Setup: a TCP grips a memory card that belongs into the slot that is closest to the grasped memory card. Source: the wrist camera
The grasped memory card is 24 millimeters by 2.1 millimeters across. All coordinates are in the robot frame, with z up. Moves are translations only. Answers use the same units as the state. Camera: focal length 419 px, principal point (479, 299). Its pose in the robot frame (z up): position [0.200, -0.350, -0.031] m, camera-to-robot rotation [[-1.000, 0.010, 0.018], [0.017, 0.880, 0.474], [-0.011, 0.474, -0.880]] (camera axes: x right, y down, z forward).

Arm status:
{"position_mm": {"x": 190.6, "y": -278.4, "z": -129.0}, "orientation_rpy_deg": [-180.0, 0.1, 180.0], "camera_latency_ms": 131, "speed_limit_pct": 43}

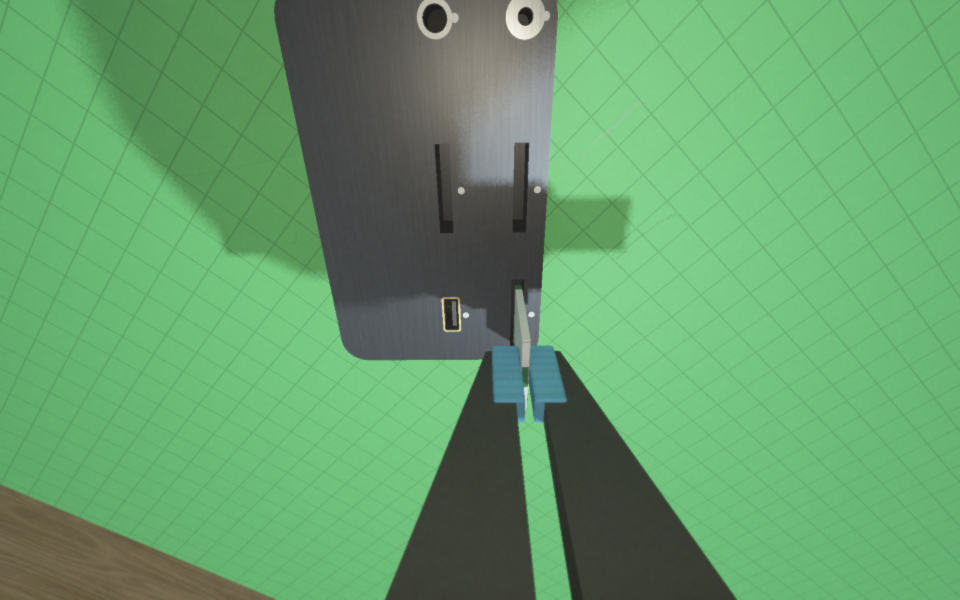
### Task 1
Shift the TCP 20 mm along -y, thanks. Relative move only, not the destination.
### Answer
{"x": 0.0, "y": -20.0, "z": 0.0}
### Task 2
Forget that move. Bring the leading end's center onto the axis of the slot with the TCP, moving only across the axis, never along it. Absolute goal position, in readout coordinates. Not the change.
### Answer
{"x": 190.5, "y": -278.3, "z": -129.0}
